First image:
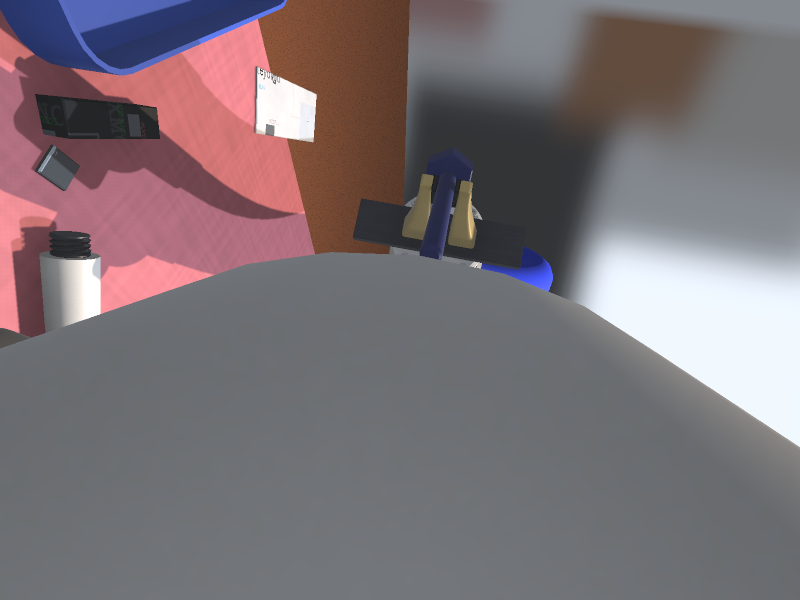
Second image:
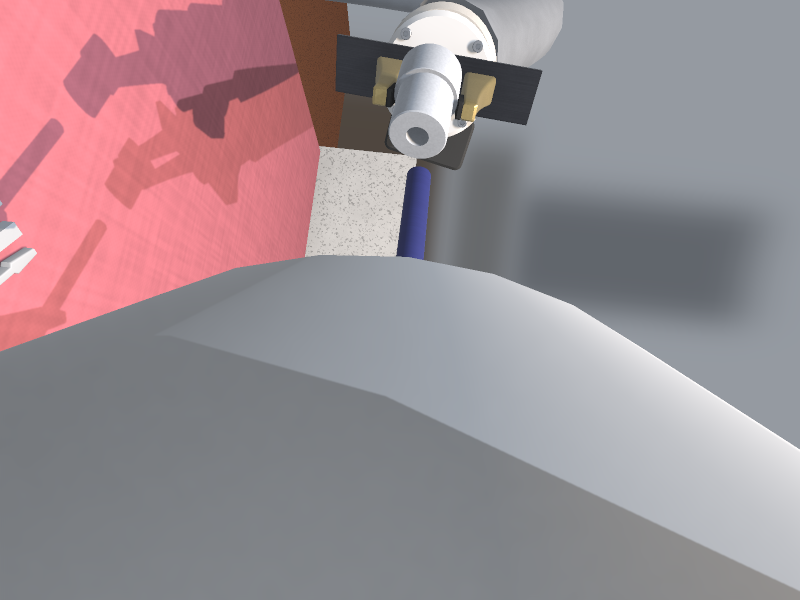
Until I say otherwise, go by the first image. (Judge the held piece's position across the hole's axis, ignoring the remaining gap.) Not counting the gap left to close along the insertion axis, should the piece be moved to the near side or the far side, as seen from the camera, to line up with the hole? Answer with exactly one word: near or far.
near
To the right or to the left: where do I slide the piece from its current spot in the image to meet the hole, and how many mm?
To the left, 3.2 mm
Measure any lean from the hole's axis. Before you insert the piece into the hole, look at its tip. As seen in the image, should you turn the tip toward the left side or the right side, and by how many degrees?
The right side, 4 degrees
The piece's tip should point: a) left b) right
b
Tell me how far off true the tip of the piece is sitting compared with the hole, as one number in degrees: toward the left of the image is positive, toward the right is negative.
4°
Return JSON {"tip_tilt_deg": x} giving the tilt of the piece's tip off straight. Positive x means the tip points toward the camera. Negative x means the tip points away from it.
{"tip_tilt_deg": 4}
